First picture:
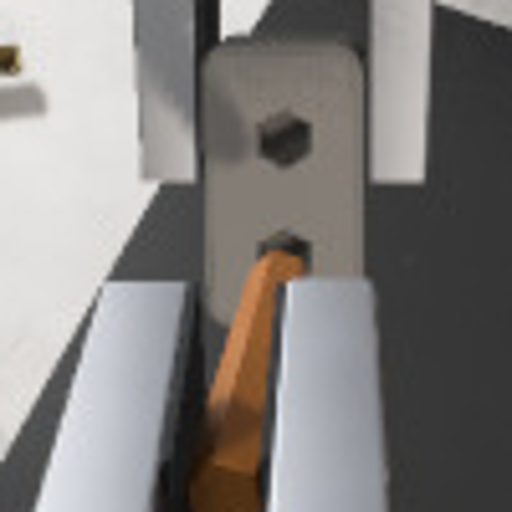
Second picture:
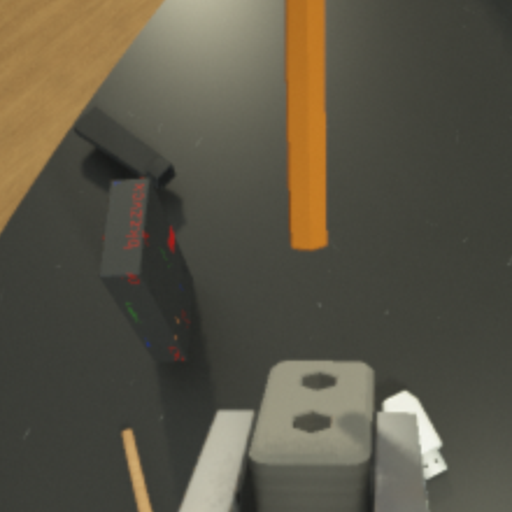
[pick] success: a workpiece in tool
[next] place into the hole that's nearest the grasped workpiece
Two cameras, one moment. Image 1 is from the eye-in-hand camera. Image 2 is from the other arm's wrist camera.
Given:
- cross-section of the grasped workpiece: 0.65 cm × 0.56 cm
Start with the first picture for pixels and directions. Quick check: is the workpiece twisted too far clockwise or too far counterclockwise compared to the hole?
counterclockwise

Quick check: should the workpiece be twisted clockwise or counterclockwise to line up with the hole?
clockwise

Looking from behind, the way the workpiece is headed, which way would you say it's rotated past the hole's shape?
Counterclockwise.

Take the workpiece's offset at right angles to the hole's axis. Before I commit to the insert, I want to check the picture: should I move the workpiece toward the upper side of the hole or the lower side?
Move it toward the lower side in the picture.

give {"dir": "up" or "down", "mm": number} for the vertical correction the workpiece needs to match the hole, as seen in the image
{"dir": "down", "mm": 3.5}

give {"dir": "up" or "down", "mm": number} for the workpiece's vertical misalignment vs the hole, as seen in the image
{"dir": "up", "mm": 3.5}

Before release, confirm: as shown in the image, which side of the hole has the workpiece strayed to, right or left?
Right

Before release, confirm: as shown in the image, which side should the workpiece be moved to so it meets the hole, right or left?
Left
